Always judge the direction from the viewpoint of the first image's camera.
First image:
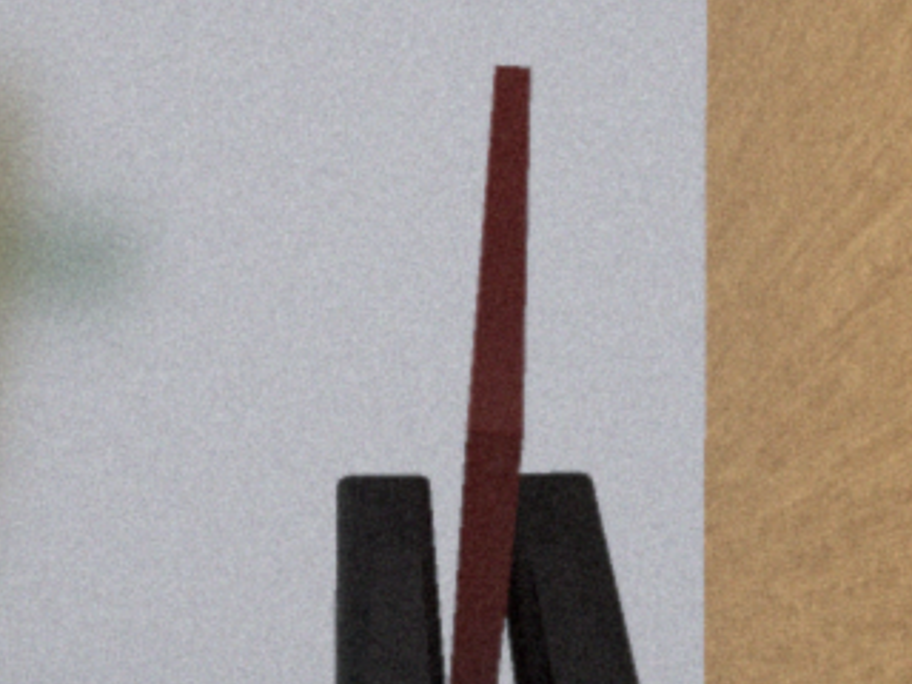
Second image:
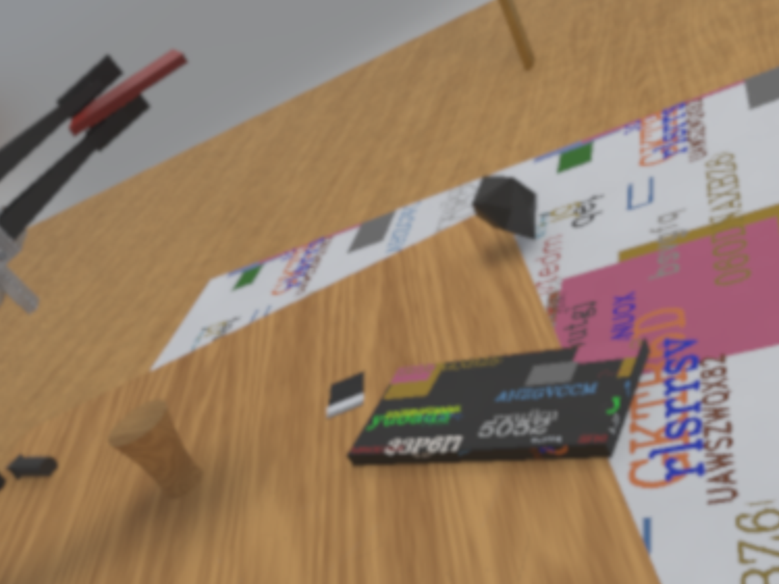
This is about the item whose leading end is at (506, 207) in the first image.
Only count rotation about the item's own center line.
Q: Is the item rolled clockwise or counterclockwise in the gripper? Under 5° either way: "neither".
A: Clockwise
